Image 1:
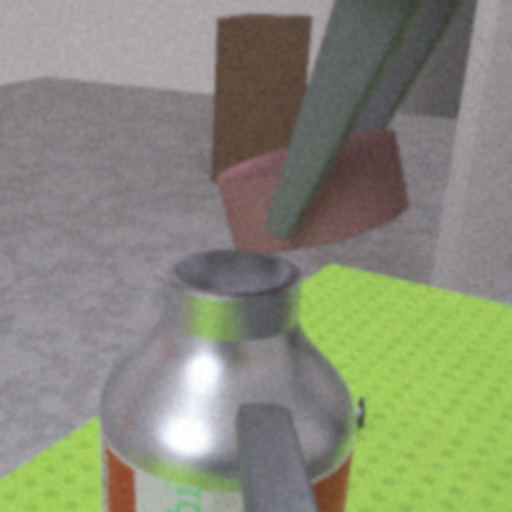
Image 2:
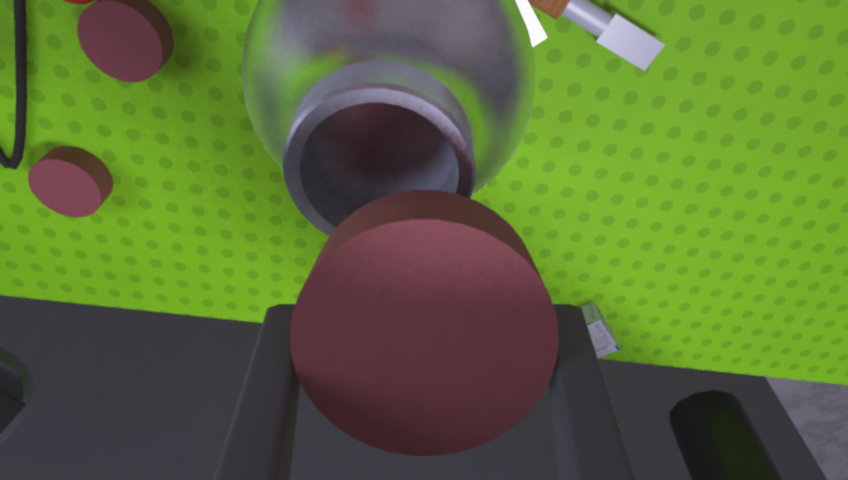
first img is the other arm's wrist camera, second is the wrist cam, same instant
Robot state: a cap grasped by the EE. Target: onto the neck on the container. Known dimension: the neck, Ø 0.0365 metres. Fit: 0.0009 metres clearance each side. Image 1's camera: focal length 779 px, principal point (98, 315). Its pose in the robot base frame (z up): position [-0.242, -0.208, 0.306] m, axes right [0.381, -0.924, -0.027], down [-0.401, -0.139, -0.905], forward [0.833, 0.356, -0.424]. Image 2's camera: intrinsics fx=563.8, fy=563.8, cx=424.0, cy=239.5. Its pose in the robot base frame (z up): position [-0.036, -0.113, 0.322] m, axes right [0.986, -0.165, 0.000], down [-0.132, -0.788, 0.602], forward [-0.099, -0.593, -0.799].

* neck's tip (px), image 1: (231, 270)
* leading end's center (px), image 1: (318, 224)
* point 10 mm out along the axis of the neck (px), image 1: (233, 233)
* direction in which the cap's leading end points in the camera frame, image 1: [0.28, 0.92, 0.26]
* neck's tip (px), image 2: (379, 177)
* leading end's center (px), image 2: (424, 299)
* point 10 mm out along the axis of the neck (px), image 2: (375, 206)
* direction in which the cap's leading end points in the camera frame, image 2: [0.01, -0.33, 0.94]
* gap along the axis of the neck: 13 mm
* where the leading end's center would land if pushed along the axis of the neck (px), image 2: (424, 256)
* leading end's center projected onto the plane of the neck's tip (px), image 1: (313, 272)

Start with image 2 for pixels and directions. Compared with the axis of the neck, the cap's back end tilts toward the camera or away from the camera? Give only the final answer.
toward

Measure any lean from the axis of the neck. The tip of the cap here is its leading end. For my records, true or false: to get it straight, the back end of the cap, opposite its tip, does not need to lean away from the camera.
False

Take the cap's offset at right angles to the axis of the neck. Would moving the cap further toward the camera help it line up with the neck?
Yes

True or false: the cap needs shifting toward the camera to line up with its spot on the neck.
True

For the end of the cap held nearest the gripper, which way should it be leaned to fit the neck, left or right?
right

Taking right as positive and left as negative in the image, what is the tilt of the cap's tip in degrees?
1.5°

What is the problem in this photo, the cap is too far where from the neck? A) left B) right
B

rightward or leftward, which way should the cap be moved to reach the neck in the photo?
leftward

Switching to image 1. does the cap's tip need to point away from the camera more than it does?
yes

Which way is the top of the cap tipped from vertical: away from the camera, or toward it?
away
